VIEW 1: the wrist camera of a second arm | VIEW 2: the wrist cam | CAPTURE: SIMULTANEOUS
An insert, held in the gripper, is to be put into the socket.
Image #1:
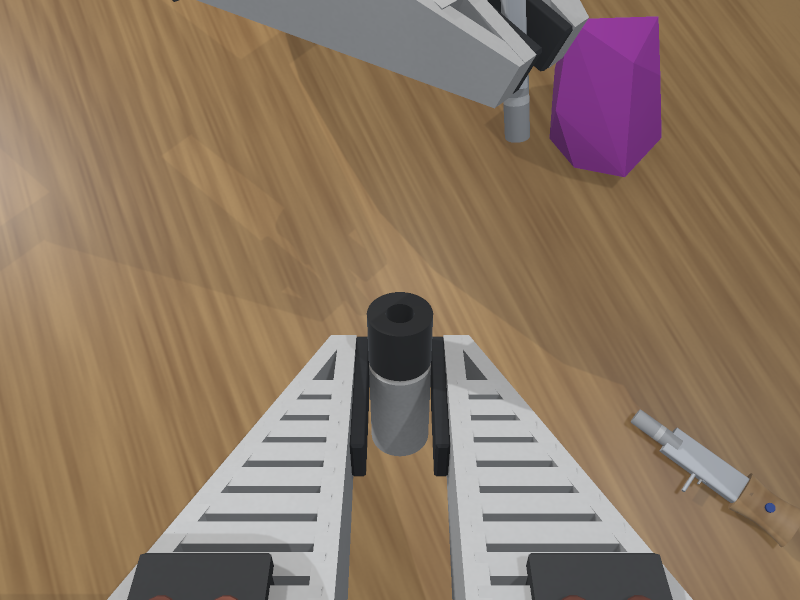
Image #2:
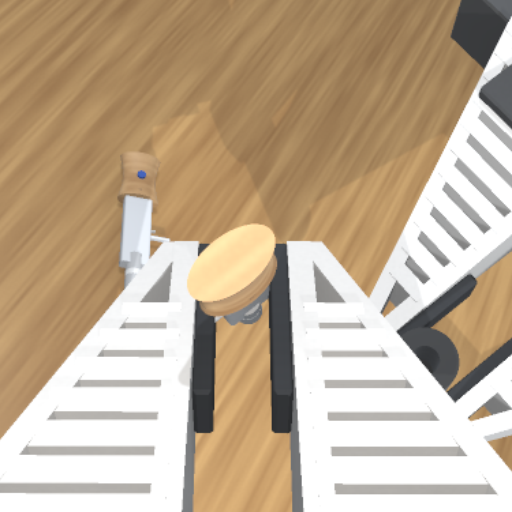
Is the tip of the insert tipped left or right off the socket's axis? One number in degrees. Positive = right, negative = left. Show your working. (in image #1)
Tip at (517,137)
20 mm back along its center line: (513,21)
If it were straight, that would be at (530,24)
The difference has a component of 16.9 px left
At about 6.26 px/mm, that's 16.9 / 6.26 = 2.7 mm
Its back end leans asin(2.7 / 20) = 8° that way, so its tip points right
Answer: +8
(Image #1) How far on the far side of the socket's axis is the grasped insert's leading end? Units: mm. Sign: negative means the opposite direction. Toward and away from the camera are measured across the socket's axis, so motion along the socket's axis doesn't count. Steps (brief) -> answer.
Image #1: tip at (517,137), socket at (400,313)
Image #2: tip at (248,310), socket at (425,360)
Let g be the gap along the axis, d the offset away from image #1's camera, and s the offset to the right in image #1
s ≈ 18.7 mm
In image #1 it looks 31.3 mm out along the axis: 0.74 g + 0.66 d - 0.07 s = 31.3
In image #2 it looks -6.7 mm out along the axis: 0.25 g - 0.87 d + 0.43 s = -6.7
Solving: g = 23.0 mm, d = 23.6 mm
Answer: +23.6
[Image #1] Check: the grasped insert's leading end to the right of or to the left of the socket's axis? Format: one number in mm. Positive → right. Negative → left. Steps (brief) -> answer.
Tip at (517,137), socket at (400,313)
Gap along the axis ≈ 22.8 mm
Pushed straight in, it lands at (505,241)
Its miss has a component of 99.8 px right
Scale that way ≈ 5.34 px/mm
Offset = 99.8 / 5.34 = 18.7 mm
Answer: +18.7
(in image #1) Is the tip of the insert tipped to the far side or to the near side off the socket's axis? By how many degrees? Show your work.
If it were straight, the insert would be seen about 62° from end-on
It's seen about 66° from end-on
Its back end leans 66 - 62 = 4° to the far side, so its tip points to the near side
Answer: Near side, 4°
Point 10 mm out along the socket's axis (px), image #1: (400,268)
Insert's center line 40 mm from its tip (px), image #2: (234,271)
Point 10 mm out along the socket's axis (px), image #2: (432,346)
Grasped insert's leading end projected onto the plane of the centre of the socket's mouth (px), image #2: (254,344)
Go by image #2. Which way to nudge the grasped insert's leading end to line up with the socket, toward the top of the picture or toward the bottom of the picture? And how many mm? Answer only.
Down, 3.3 mm
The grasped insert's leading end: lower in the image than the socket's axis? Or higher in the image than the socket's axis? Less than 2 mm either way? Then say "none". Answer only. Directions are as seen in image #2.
Higher
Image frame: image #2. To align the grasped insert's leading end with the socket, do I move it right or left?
Right
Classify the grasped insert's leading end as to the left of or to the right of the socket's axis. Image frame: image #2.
Left
